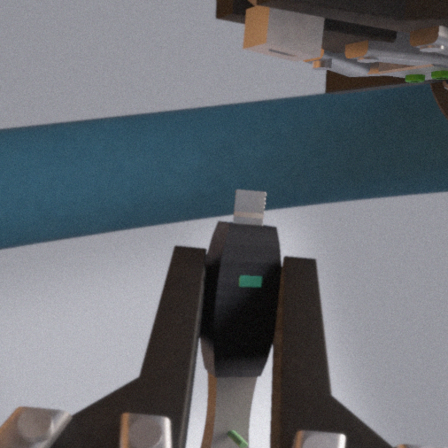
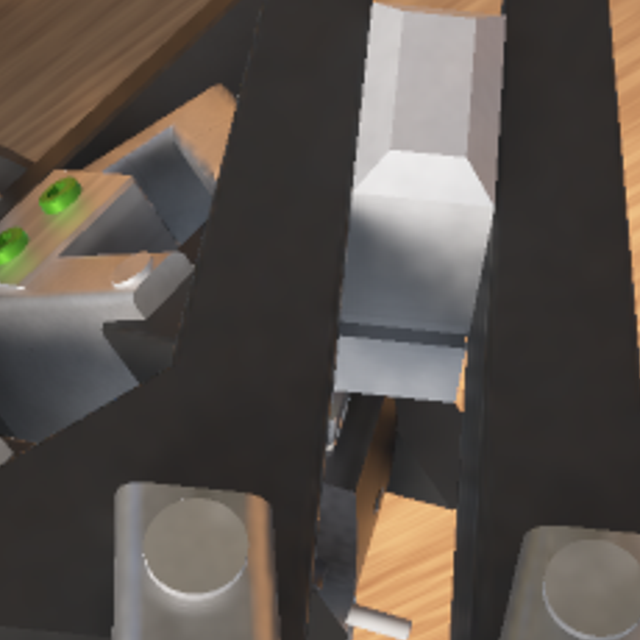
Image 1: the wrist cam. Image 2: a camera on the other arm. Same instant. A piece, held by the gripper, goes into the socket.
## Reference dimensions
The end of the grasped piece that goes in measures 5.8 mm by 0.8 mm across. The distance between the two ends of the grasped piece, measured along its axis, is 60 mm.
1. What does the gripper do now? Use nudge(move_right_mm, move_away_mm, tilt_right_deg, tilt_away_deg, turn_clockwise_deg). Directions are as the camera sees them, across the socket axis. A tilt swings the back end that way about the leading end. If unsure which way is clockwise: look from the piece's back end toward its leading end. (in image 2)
nudge(3.6, -6.2, 0, 0, 11)
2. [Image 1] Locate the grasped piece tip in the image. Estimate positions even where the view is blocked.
x=250, y=190
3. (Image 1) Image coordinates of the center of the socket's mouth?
x=281, y=52
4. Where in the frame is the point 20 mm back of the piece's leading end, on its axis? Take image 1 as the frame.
x=239, y=301
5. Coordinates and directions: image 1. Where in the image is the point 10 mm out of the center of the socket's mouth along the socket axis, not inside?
x=275, y=109
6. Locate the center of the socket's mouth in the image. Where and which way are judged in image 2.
x=402, y=306
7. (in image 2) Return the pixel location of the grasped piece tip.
x=338, y=393
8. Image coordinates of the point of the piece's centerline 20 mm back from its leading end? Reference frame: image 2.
x=328, y=505
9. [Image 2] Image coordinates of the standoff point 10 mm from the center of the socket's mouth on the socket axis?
x=392, y=380
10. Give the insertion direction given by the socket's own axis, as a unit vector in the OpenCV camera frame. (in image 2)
[0.05, -0.57, -0.82]
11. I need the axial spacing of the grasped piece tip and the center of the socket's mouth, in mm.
25.2
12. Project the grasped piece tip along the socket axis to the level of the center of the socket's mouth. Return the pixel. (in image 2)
x=355, y=214
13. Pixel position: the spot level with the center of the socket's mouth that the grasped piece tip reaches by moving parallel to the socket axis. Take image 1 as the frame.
x=265, y=43
